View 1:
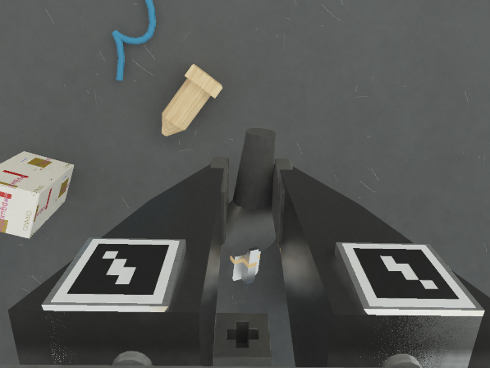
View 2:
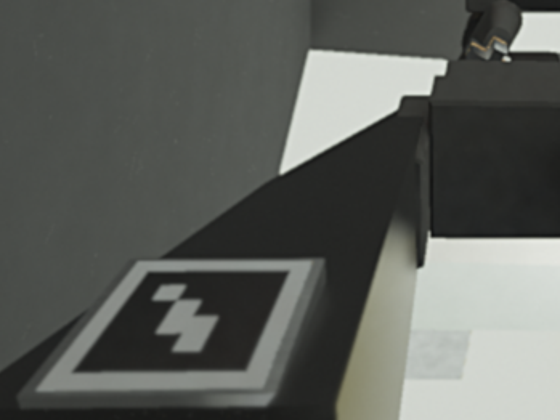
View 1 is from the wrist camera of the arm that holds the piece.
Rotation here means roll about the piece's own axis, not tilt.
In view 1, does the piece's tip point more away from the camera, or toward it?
Away

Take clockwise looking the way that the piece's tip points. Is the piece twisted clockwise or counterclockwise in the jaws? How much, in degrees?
29° counterclockwise

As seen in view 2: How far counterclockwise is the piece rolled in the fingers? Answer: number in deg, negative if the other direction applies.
-29
